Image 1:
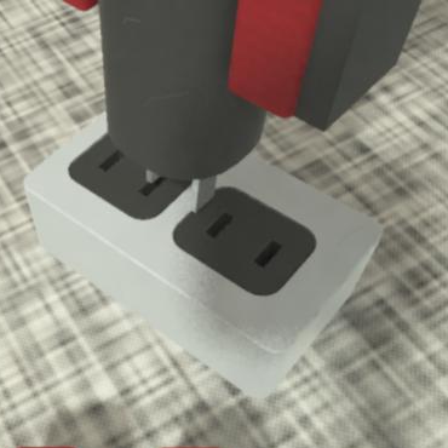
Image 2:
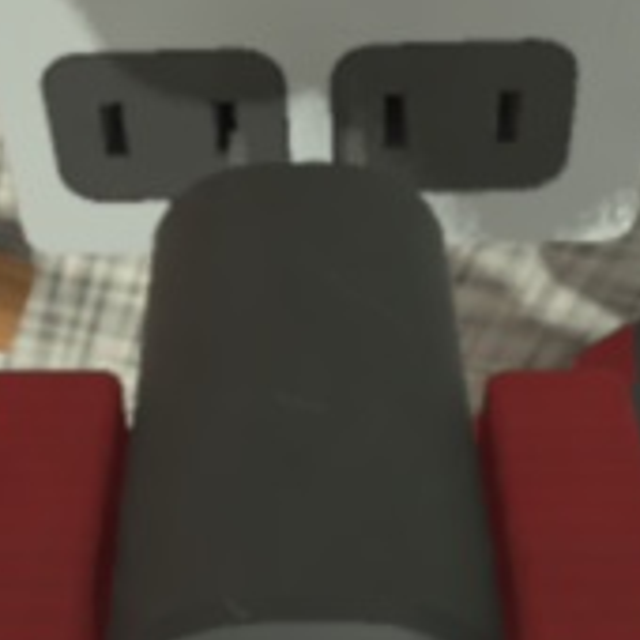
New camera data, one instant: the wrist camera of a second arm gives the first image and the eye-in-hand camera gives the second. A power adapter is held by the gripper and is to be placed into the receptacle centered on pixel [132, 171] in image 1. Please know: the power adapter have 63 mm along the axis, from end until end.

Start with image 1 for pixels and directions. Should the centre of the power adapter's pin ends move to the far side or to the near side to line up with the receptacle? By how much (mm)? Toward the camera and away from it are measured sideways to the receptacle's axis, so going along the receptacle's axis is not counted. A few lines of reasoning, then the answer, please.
Image 1: leading end at [179, 189], receptacle at [132, 171]
Image 2: leading end at [296, 151], receptacle at [168, 129]
Let g be the gap along the axis, d the offset away from image 1's camera, and s the offset to the right in image 1
s ≈ 10.9 mm
In image 1 it looks -4.4 mm out along the axis: 0.7 g + 0.71 d - 0.04 s = -4.4
In image 2 it looks 0.5 mm out along the axis: 0.63 g - 0.48 d - 0.61 s = 0.5
Solving: g = 4.1 mm, d = -9.6 mm
Answer: 9.6 mm to the far side
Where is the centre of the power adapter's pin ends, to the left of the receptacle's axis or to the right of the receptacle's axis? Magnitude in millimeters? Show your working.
Leading end at [179, 189], receptacle at [132, 171]
Gap along the axis ≈ 3.9 mm
Pushed straight in, it lands at [179, 201]
Its miss has a component of 46.9 px right
Scale that way ≈ 4.32 px/mm
Offset = 46.9 / 4.32 = 10.9 mm
Answer: 10.9 mm right
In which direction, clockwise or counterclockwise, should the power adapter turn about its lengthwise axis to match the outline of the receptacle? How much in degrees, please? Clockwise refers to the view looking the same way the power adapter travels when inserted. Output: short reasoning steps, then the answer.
Across its leading end, its midline runs from [155, 173] to [204, 205]
Matched to the receptacle, that would run from [154, 174] to [205, 204]
So it's rolled about 2° clockwise
Answer: 2° counterclockwise
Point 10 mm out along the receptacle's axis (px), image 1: [130, 138]
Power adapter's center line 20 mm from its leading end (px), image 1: [185, 116]
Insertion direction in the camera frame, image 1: [0.06, 0.50, 0.87]
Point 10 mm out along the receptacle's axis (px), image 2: [160, 188]
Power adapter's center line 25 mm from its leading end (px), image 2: [299, 319]
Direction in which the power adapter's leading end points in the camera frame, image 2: [-0.01, -0.61, 0.79]
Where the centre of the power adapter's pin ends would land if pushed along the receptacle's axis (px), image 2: [297, 128]
